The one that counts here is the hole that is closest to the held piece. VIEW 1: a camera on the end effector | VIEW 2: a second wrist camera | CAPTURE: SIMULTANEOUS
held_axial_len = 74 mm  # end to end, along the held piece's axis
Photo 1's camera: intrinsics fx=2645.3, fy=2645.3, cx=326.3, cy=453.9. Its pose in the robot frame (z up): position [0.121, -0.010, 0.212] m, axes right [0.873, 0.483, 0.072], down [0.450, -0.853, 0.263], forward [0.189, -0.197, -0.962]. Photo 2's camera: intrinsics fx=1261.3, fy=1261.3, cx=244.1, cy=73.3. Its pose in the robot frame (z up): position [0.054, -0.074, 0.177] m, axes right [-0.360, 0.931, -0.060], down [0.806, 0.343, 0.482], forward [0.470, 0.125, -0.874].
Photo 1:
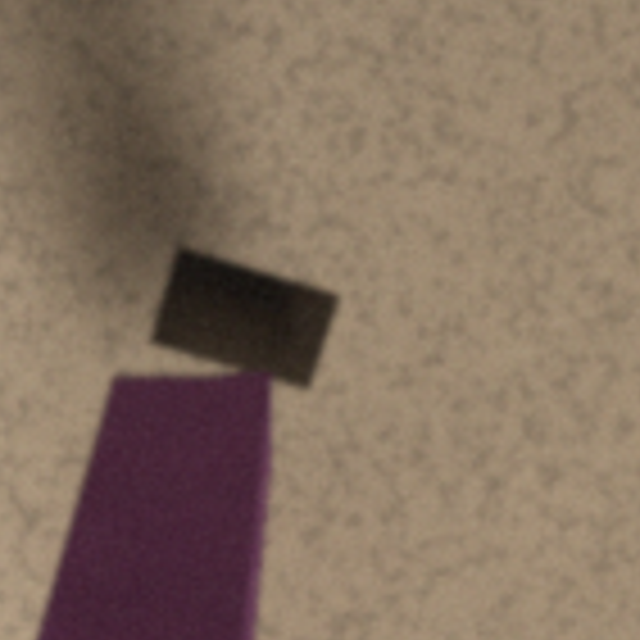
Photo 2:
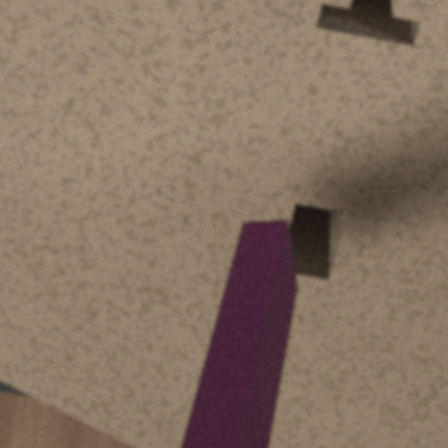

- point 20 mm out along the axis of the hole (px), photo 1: (259, 393)
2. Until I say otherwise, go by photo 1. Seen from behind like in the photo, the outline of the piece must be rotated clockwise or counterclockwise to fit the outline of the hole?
clockwise
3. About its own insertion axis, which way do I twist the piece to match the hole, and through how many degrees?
Clockwise, through 18.6 degrees.
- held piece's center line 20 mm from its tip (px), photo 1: (171, 530)
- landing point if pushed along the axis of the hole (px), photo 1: (191, 390)
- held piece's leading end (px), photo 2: (270, 255)
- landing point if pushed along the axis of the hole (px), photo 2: (273, 222)
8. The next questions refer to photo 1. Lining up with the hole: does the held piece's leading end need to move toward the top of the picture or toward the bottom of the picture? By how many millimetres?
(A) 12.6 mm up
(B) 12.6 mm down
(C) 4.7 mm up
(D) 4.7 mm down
C
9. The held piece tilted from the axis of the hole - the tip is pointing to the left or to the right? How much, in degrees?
right, 4.9°
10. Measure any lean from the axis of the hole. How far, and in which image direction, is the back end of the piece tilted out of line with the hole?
4.9° to the left
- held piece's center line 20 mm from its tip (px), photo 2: (248, 354)
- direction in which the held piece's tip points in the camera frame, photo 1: [0.01, -0.33, 0.94]
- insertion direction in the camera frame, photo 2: [0.06, -0.48, 0.87]
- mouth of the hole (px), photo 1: (244, 318)
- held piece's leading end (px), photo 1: (193, 416)
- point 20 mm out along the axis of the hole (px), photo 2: (310, 346)
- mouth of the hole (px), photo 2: (312, 242)
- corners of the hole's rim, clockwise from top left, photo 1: (178, 244), (341, 294), (309, 391), (147, 343)
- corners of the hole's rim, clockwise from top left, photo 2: (295, 203), (347, 212), (329, 280), (278, 271)
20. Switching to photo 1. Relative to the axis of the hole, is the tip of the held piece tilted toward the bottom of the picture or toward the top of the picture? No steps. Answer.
up
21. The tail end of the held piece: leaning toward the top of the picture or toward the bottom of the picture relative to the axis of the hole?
down
